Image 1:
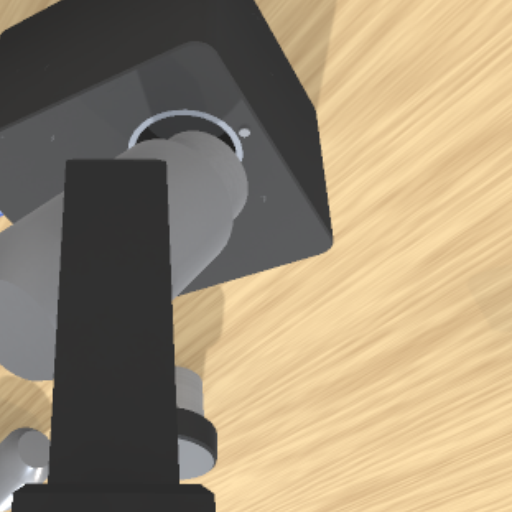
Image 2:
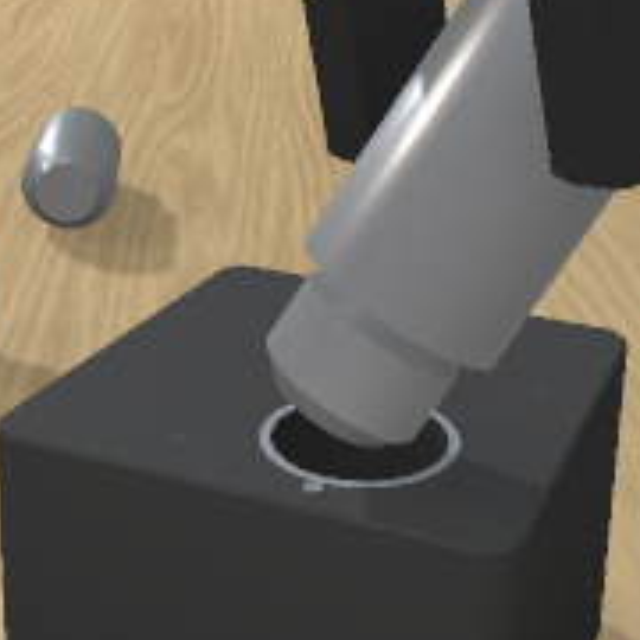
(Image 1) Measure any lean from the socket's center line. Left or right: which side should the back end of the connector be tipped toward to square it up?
Right
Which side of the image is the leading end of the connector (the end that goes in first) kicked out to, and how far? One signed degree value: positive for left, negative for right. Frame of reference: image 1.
-27°
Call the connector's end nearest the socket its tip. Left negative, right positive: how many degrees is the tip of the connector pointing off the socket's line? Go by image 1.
27°
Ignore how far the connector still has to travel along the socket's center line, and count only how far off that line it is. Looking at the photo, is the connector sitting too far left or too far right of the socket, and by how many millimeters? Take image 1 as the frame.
Too far right, 4.5 mm
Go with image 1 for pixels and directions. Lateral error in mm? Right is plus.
4.5 mm
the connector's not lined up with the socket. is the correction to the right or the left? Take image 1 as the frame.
to the left
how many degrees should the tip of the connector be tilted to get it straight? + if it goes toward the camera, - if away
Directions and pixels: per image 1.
+17°
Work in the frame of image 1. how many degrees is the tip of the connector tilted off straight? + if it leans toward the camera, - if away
-17°
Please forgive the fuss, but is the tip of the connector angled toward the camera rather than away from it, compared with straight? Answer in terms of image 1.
No
